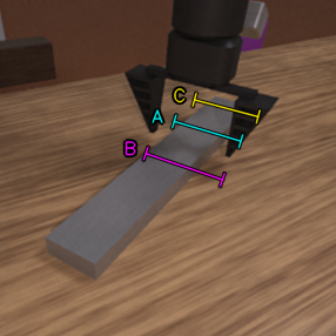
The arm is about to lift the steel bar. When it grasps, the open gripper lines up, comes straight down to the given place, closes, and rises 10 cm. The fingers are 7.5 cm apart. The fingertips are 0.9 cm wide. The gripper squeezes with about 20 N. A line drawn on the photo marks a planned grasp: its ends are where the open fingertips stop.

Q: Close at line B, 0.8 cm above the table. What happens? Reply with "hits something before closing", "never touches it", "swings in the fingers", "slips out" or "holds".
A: holds
